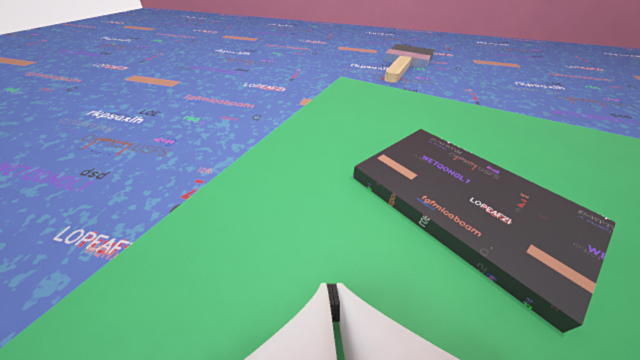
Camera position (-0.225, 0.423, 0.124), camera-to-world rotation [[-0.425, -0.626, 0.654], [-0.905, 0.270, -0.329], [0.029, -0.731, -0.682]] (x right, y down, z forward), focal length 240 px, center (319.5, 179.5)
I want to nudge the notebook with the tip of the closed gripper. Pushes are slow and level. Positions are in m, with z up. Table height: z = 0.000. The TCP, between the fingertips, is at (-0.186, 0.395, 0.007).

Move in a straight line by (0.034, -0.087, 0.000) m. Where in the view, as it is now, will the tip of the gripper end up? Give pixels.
(421, 192)

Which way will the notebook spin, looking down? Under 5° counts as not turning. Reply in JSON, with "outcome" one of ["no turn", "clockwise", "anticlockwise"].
{"outcome": "clockwise"}
